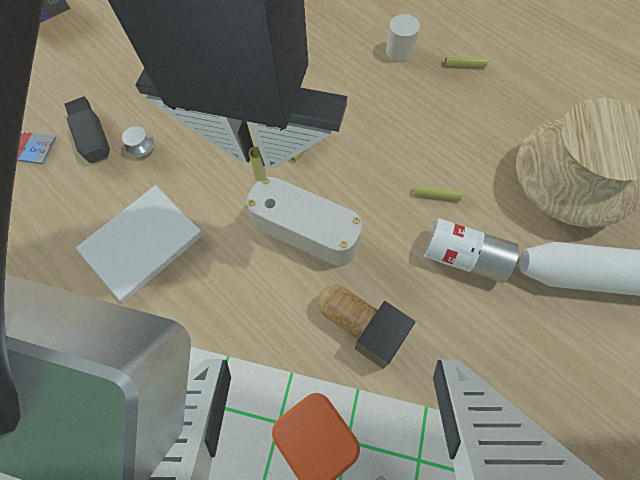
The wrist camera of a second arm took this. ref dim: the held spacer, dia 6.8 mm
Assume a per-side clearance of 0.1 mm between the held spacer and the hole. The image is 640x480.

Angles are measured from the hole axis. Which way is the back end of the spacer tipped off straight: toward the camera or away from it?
The back end is tipped toward the camera.
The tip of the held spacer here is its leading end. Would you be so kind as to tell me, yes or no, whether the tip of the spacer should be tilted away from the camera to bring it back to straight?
No
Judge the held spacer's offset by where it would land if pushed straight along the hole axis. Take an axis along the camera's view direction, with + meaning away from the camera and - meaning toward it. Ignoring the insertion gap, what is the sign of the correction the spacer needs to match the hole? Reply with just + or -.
-
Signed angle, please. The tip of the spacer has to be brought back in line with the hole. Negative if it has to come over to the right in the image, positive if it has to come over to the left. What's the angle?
-2°
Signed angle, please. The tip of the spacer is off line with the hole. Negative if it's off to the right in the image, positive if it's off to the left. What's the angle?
2°
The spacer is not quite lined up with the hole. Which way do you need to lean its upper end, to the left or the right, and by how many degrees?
To the left, 2°
